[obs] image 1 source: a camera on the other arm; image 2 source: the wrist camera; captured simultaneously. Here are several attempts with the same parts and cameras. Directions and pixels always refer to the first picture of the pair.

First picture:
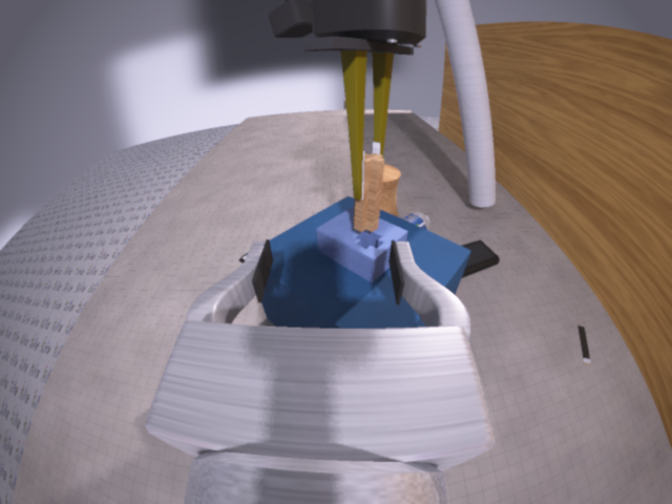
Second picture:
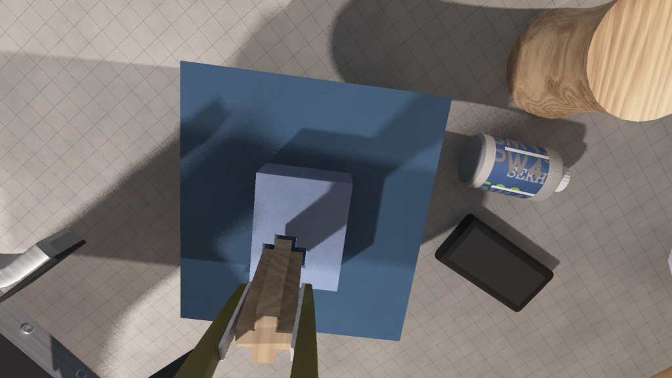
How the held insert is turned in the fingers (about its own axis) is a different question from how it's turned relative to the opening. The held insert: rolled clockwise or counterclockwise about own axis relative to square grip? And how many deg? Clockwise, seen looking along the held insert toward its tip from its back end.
Clockwise, 8°
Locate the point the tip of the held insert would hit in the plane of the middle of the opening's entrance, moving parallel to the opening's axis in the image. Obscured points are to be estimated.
(365,236)
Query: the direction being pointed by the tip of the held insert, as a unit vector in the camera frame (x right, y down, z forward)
[-0.01, 0.79, 0.61]

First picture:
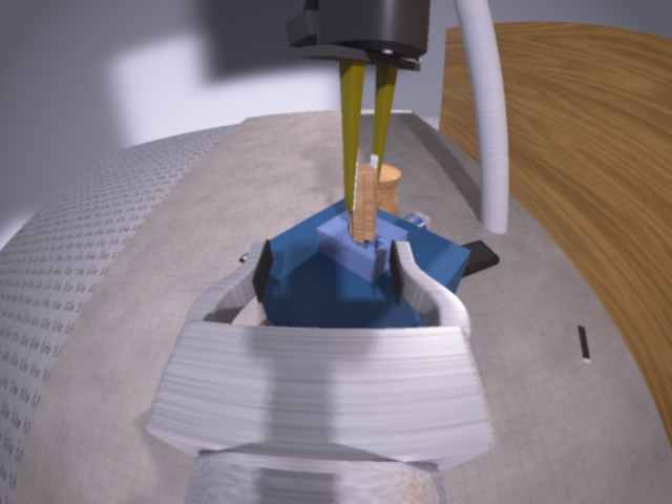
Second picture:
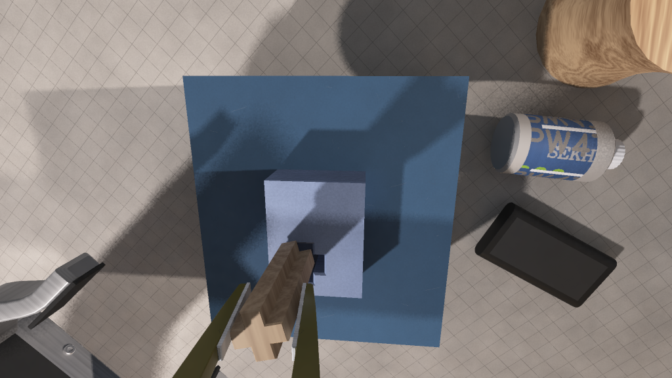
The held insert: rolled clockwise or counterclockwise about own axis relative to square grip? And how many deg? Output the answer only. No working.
Counterclockwise, 14°
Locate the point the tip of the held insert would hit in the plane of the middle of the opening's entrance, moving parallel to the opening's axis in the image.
(362,239)
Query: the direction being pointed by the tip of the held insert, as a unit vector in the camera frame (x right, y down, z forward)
[0.05, 0.79, 0.62]

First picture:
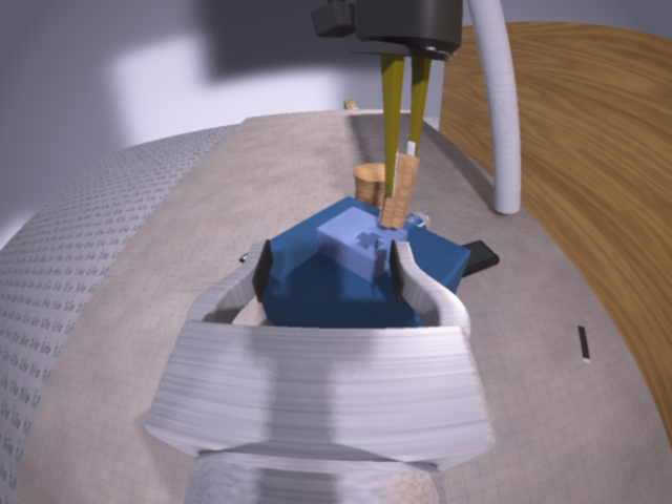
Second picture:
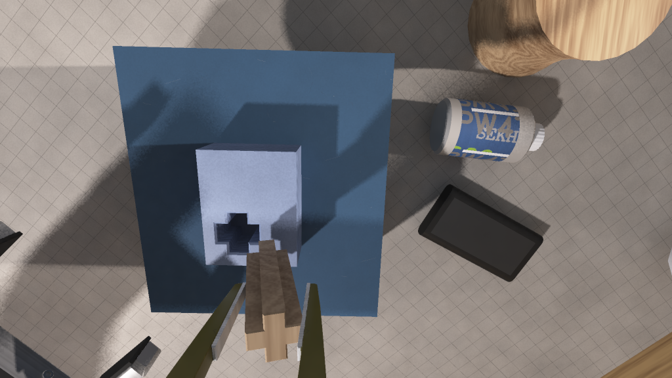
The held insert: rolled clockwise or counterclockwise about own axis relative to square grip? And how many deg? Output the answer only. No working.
0°
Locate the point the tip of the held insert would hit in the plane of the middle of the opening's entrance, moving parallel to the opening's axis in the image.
(389,233)
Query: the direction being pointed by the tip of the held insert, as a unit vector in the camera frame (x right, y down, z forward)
[-0.14, 0.86, 0.49]
